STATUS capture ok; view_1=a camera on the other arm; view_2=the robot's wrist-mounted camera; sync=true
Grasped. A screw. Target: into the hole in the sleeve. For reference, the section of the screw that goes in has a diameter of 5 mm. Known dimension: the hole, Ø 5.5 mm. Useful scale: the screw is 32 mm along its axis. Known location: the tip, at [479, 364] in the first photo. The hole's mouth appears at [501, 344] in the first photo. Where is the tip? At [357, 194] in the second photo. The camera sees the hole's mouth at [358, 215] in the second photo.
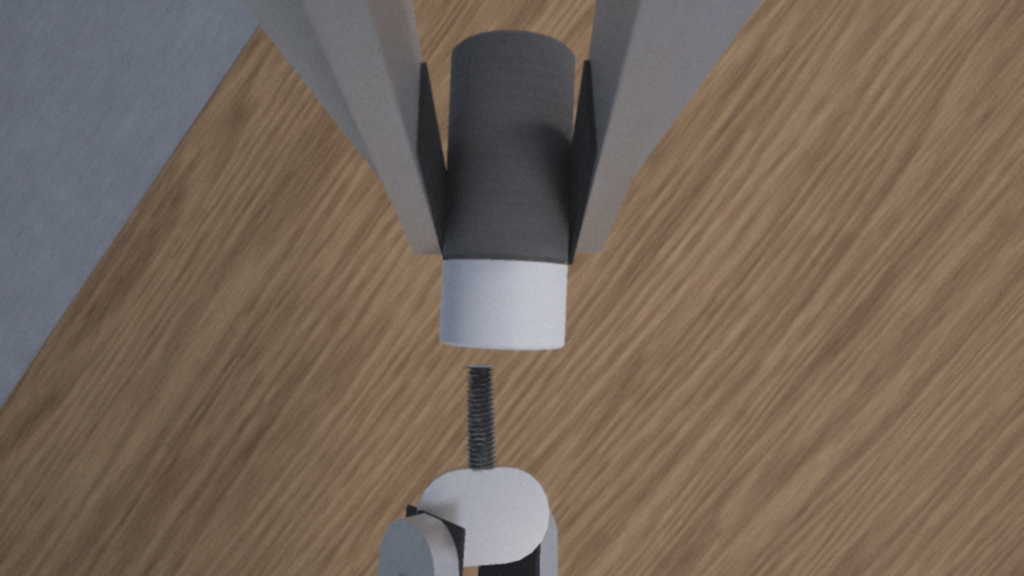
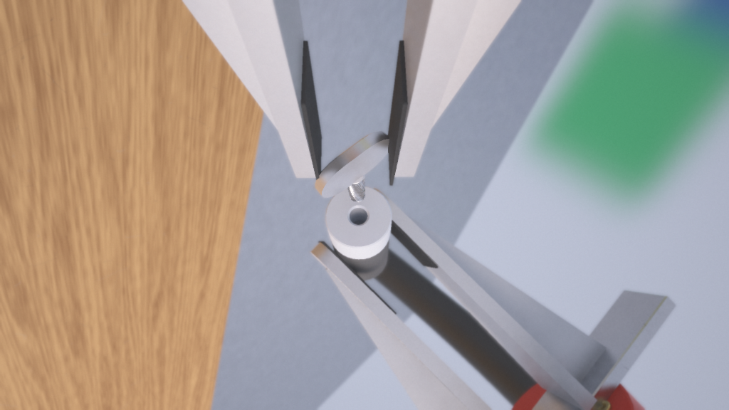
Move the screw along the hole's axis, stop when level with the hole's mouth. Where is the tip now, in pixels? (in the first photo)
[480, 341]

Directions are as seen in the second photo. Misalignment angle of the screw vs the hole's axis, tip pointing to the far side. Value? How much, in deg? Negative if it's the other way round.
5.2

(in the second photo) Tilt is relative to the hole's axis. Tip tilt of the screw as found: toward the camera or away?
As found, the tip is tilted 5.2° away from the camera.

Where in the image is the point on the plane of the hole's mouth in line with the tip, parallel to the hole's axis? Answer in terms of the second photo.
[357, 199]

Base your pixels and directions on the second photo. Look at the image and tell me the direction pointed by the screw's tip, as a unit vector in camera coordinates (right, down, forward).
[0.02, 0.28, 0.96]

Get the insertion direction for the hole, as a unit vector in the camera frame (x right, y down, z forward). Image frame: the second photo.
[0.02, 0.37, 0.93]

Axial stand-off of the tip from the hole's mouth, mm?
3.9 mm

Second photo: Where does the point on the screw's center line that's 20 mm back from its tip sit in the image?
[354, 171]

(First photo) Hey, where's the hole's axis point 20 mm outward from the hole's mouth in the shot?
[496, 467]

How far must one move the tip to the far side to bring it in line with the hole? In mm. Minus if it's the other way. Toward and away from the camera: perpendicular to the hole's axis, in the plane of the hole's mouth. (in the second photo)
-5.2

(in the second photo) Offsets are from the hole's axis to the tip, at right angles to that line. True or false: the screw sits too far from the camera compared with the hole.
True

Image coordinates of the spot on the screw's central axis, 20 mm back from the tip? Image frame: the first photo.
[482, 485]
